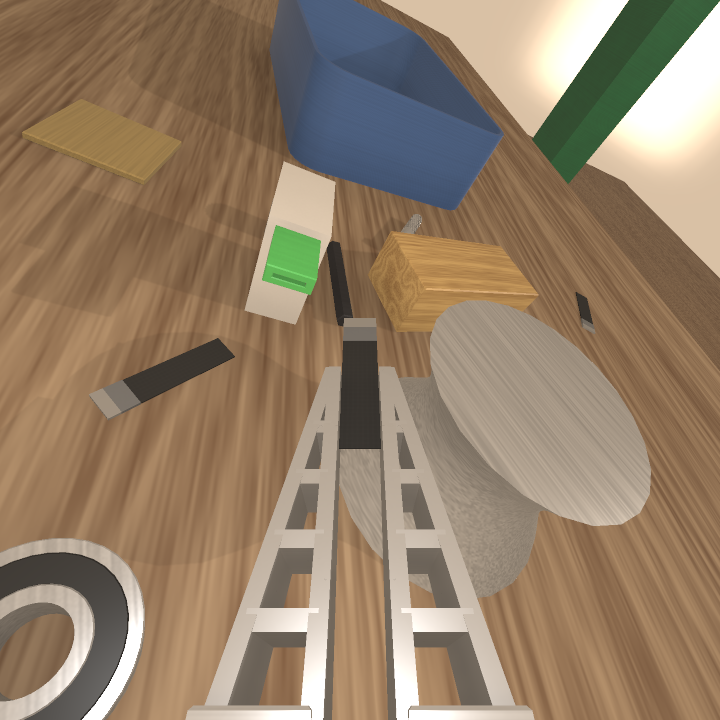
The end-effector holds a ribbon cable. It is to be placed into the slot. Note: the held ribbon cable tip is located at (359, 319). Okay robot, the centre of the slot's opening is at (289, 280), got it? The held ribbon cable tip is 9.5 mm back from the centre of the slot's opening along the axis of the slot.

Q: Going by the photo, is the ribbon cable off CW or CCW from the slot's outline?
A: It's off 23° CCW.
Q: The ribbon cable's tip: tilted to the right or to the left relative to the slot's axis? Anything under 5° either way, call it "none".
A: none
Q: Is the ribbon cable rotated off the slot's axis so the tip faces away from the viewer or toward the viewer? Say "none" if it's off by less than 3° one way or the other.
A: none
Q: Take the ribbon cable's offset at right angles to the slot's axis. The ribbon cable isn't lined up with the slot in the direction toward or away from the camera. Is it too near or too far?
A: Too far
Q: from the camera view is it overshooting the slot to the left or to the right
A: to the right
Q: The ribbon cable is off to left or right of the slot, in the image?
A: Right
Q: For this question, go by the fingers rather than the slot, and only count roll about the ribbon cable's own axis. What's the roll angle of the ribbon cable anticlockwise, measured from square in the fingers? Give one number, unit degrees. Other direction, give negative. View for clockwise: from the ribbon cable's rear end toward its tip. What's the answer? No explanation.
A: 0
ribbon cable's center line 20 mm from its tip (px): (359, 366)
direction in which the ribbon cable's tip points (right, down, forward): [0.00, -0.75, 0.66]
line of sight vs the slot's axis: 39°
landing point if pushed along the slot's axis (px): (359, 299)
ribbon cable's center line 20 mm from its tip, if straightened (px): (360, 367)
